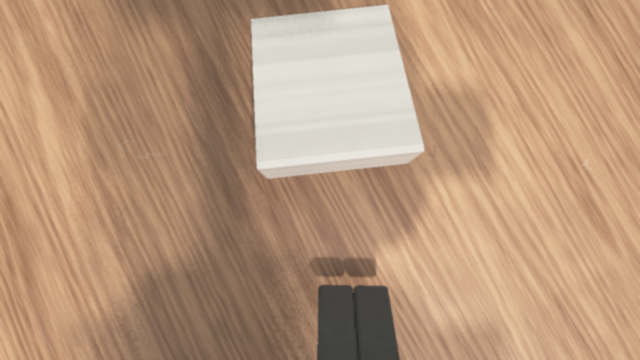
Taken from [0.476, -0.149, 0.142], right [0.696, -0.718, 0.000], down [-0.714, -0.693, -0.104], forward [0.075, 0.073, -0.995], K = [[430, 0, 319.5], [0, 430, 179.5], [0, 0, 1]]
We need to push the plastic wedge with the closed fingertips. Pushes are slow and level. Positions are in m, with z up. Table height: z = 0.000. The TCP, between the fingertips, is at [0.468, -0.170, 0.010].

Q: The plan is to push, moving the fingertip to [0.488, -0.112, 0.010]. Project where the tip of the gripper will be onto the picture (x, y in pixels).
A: [263, 116]

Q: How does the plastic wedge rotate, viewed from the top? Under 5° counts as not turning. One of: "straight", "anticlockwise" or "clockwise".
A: clockwise

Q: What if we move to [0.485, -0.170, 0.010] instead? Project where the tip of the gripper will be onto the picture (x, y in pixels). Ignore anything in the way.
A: [390, 255]

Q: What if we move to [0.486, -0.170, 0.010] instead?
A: [395, 250]

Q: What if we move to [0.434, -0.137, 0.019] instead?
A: [184, 304]
